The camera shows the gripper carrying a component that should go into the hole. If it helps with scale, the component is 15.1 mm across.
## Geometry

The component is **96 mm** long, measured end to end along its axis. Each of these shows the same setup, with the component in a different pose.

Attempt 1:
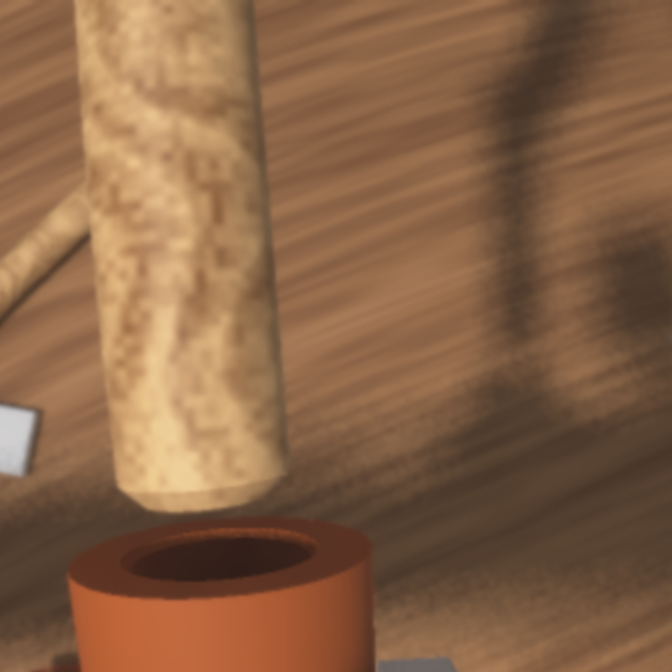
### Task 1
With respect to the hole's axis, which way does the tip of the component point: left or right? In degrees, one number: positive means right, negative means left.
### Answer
+1.2
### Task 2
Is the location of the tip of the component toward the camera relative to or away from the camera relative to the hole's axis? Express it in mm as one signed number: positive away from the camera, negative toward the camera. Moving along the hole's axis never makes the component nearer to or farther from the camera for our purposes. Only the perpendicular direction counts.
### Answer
-2.2
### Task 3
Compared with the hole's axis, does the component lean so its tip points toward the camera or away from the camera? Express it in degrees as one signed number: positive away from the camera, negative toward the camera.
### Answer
-0.5
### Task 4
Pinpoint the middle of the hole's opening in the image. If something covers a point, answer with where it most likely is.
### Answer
(219, 551)
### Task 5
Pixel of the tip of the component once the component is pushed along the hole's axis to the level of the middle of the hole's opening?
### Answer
(211, 558)

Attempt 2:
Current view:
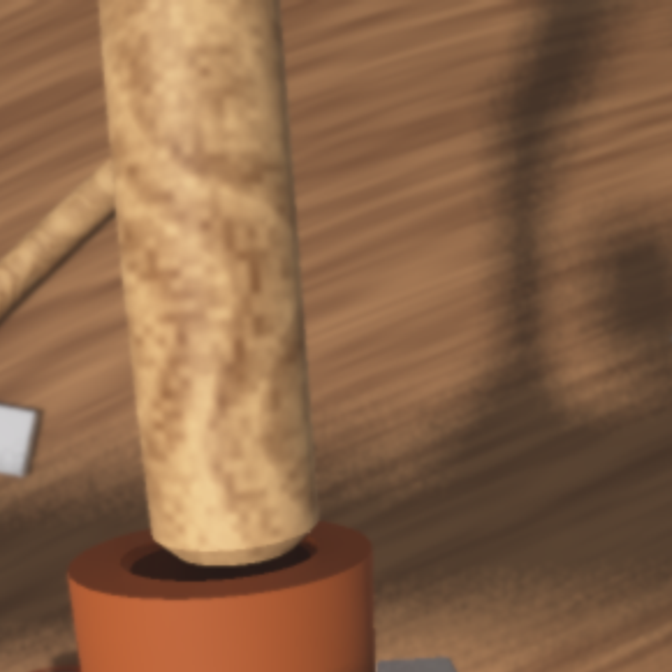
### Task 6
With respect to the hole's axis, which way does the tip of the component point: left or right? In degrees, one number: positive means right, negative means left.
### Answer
+1.5
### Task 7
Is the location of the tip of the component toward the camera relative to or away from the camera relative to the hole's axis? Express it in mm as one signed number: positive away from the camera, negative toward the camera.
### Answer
0.0
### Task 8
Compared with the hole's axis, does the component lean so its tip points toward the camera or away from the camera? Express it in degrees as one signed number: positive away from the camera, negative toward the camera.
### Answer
+3.2
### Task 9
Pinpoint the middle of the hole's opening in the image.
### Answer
(219, 551)
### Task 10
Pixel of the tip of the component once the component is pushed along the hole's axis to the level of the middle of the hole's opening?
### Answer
(237, 550)

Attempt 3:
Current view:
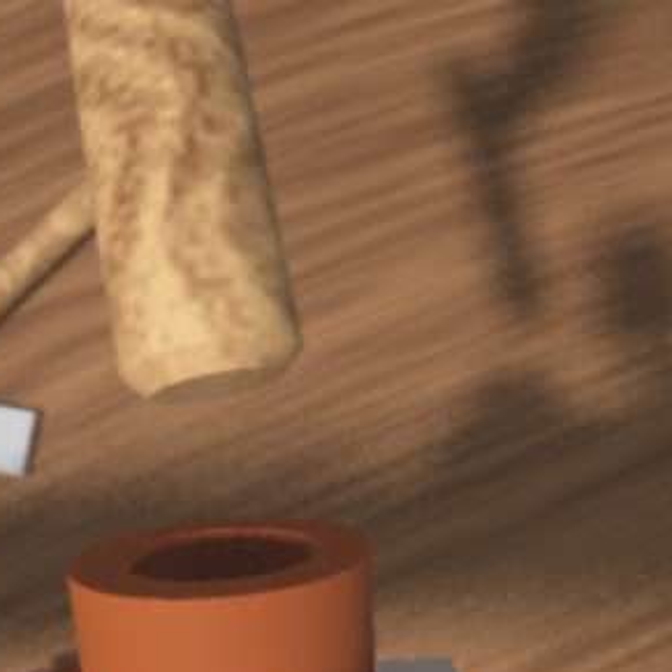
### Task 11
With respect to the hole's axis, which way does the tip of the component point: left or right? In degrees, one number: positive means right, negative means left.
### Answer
+6.3
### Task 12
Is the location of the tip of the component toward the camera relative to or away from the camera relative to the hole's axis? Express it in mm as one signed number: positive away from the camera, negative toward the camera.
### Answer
-6.2
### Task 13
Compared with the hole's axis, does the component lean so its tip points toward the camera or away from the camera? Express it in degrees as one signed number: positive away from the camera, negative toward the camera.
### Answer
-15.8
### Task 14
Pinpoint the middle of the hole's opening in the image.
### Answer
(219, 551)
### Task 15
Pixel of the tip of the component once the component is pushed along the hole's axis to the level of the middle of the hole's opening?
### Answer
(230, 569)

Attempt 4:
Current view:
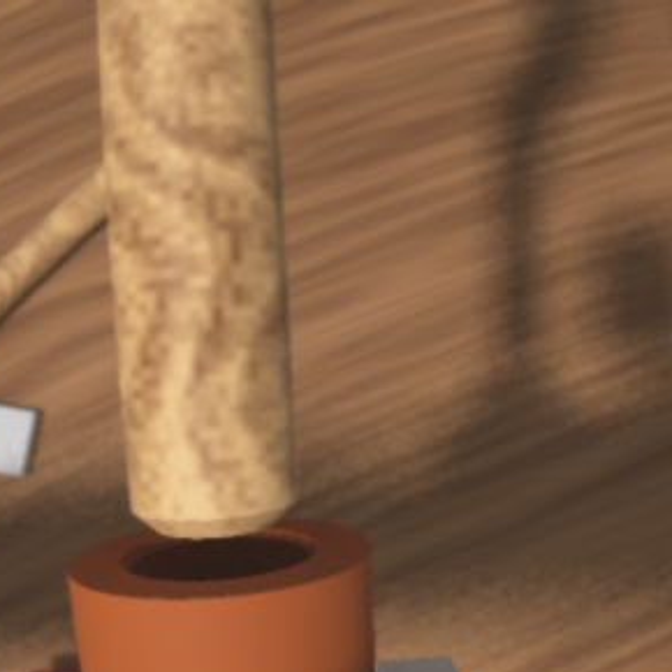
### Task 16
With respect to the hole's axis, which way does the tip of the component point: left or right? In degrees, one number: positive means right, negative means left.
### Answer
0.0
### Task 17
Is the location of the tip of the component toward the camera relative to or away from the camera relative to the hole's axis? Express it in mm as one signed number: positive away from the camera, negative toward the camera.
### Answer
0.0
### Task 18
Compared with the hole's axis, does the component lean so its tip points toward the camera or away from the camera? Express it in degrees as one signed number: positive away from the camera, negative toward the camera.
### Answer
0.0
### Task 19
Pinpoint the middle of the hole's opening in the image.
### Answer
(219, 551)
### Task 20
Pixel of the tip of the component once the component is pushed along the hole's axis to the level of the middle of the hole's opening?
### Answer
(219, 551)

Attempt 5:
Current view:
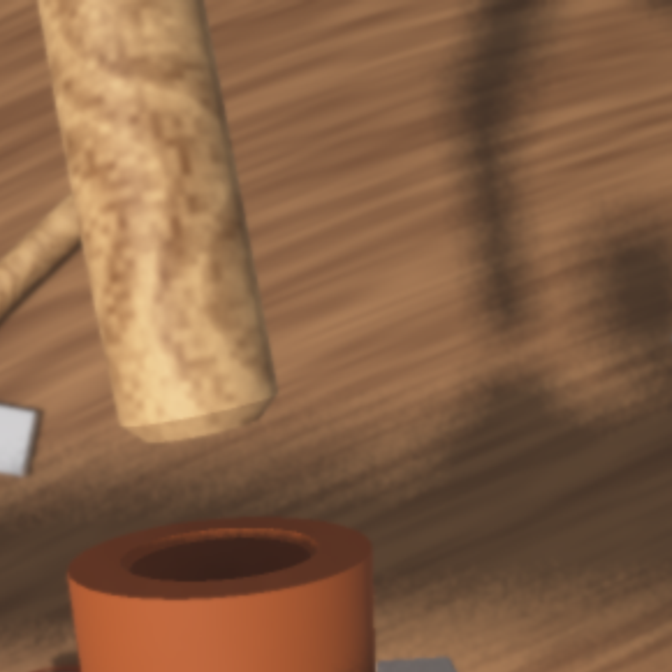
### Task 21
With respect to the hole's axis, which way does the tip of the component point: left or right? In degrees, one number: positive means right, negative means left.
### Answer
+7.2
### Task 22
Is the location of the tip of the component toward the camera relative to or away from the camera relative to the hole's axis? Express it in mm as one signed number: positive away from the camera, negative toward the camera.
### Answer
+5.1
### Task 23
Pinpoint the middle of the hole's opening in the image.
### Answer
(219, 551)
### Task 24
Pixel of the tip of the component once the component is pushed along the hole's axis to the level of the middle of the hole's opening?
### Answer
(211, 538)

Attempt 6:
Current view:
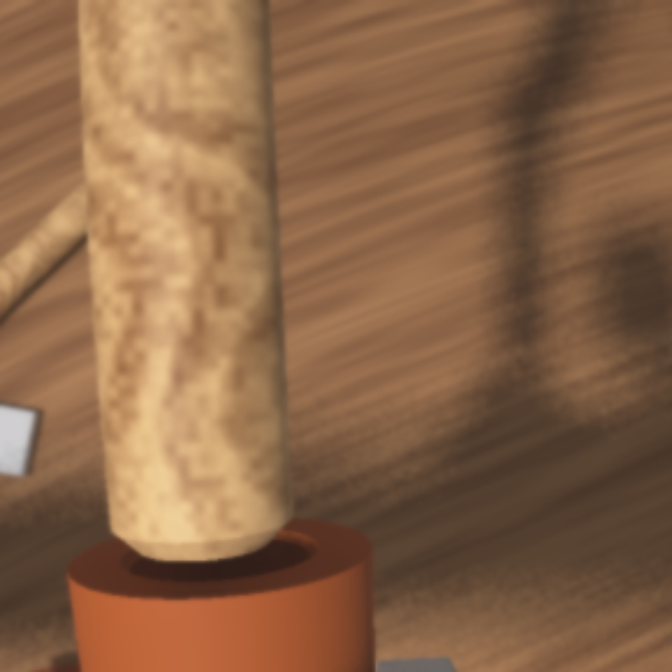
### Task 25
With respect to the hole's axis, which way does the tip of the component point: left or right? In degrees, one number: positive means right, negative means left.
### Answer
-0.5
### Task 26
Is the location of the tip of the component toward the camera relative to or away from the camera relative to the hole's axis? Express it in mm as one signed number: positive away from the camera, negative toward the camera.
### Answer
-6.5
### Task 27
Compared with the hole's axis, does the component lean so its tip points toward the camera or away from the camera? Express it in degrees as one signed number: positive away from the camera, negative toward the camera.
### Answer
+0.2
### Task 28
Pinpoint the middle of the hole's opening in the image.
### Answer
(219, 551)
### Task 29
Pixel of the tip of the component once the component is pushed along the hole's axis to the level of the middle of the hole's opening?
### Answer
(206, 572)

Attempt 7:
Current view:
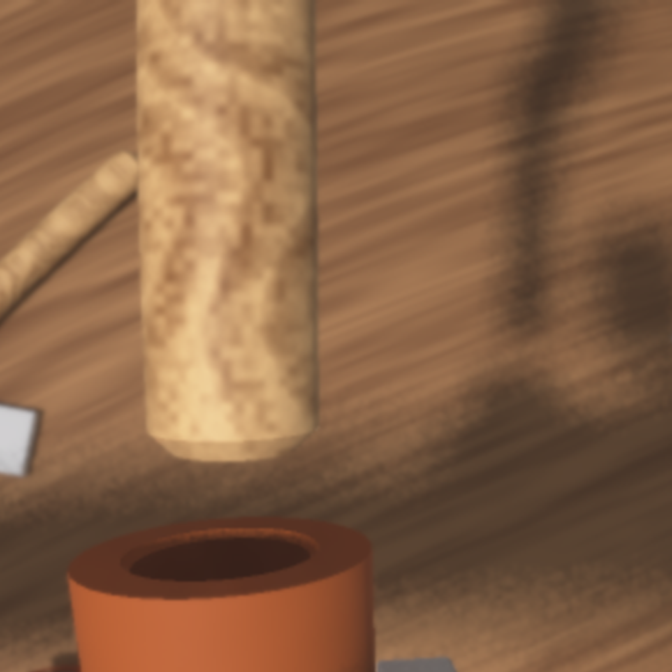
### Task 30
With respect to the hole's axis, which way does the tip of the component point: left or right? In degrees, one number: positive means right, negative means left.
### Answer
-2.2
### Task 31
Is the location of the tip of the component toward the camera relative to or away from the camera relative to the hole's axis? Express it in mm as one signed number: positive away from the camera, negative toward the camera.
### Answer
-0.7
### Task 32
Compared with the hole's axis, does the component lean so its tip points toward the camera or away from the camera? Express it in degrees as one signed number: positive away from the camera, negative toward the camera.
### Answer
+2.1
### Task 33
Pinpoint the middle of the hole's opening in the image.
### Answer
(219, 551)
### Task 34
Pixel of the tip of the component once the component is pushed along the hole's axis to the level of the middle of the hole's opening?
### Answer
(241, 552)
